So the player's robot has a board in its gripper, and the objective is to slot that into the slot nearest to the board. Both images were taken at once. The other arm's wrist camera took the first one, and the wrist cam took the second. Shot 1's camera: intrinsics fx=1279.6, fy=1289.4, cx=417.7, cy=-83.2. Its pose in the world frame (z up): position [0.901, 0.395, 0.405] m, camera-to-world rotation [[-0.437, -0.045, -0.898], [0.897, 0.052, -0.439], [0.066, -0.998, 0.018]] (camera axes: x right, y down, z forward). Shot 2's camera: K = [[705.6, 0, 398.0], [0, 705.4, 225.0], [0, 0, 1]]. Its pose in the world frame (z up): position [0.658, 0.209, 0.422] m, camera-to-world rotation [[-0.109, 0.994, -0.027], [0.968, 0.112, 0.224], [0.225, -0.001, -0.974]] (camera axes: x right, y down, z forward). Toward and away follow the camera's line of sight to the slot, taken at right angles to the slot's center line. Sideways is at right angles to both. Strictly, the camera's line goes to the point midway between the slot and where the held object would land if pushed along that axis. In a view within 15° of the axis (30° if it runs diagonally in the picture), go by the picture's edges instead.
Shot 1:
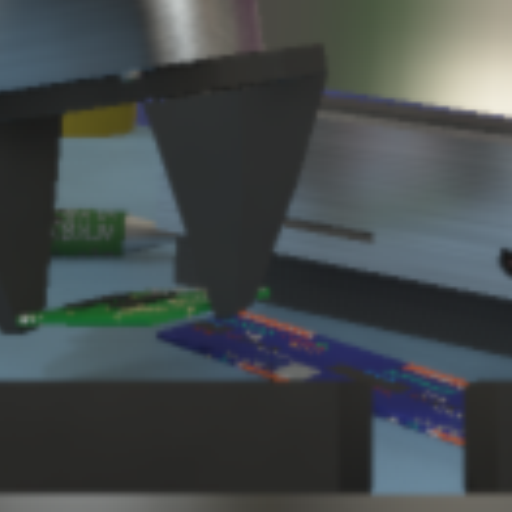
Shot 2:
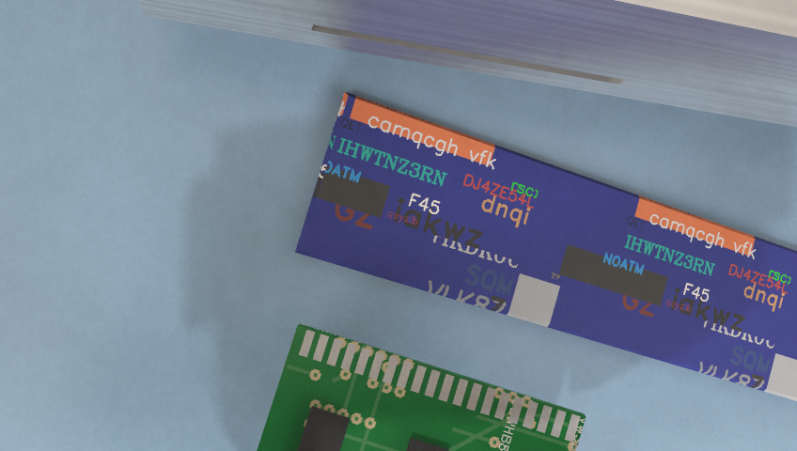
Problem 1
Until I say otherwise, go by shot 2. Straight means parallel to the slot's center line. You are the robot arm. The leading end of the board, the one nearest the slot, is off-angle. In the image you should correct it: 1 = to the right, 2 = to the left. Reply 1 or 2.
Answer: 2
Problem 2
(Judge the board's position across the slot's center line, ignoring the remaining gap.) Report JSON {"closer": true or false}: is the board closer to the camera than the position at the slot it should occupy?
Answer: {"closer": false}
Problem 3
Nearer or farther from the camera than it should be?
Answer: farther
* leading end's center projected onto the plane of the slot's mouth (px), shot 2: [473, 70]
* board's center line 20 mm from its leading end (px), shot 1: [125, 310]
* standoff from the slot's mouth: 41.6 mm
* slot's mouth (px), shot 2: [475, 56]
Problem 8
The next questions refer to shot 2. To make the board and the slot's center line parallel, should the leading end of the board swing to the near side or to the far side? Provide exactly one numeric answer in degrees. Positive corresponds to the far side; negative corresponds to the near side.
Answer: -4
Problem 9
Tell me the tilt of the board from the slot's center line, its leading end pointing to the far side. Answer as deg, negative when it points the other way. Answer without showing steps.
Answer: 4
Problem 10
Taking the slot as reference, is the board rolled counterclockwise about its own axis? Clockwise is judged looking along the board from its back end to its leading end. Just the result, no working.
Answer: yes
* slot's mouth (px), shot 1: [296, 224]
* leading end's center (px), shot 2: [441, 368]
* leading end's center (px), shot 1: [200, 293]
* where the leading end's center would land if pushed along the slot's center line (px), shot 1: [302, 255]
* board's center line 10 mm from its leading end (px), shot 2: [419, 439]
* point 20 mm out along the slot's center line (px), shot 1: [250, 239]
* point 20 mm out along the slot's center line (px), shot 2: [458, 210]
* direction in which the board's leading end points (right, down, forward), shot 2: [0.30, -0.95, 0.07]
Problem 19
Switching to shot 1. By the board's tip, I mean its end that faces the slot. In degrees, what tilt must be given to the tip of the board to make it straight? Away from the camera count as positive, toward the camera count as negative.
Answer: +10°
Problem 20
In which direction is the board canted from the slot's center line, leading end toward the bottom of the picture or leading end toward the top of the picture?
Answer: down
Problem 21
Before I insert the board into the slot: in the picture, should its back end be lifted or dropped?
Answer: Dropped
